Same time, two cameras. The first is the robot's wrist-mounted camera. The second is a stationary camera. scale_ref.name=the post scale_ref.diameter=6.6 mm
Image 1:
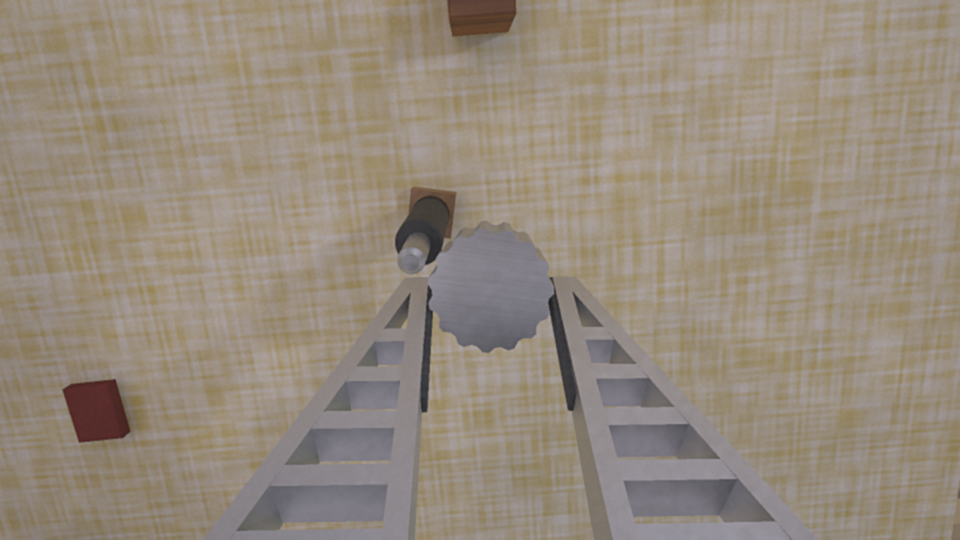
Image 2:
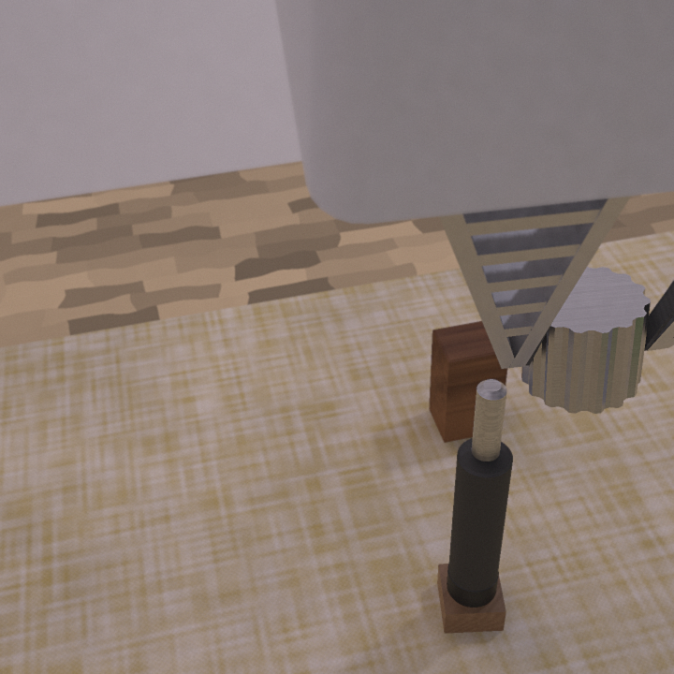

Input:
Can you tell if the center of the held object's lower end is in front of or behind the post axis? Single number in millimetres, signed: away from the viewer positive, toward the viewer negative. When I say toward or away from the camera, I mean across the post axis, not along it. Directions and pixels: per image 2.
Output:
5
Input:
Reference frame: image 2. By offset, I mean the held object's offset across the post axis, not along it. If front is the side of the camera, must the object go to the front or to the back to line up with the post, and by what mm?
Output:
To the front, 5 mm.
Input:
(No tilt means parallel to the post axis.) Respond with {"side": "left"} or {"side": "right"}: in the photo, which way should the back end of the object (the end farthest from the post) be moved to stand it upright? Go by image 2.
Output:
{"side": "right"}
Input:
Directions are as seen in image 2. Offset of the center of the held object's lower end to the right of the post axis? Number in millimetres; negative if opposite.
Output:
18
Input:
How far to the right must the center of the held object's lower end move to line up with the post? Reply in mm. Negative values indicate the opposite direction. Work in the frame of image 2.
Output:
-18
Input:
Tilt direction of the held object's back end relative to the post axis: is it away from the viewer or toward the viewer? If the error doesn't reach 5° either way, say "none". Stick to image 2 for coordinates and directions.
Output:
none
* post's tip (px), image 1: [410, 262]
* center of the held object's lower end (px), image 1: [491, 274]
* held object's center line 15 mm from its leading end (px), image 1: [490, 286]
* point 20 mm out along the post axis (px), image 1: [401, 285]
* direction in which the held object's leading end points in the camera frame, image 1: [0.03, -0.17, 0.99]
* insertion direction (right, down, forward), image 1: [-0.02, -0.25, 0.97]
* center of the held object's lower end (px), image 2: [580, 376]
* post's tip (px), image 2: [492, 385]
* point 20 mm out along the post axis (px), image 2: [499, 314]
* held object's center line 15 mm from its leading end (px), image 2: [584, 320]
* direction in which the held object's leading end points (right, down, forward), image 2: [0.09, 0.81, 0.58]
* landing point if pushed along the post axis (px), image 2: [578, 381]
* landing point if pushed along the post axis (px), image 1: [491, 272]
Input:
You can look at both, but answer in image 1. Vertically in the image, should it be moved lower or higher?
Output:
Higher
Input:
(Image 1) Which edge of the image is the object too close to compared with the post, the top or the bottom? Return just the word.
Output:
bottom
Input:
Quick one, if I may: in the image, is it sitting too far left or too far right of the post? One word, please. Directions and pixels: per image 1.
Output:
right
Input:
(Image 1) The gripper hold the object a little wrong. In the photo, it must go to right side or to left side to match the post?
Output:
Left side
